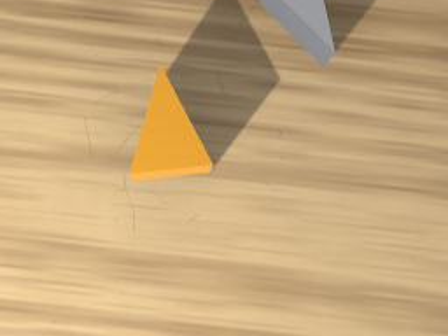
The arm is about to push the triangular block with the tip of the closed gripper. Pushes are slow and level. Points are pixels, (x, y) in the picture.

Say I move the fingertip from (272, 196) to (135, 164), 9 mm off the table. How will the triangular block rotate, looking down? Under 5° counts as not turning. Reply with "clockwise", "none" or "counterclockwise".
clockwise
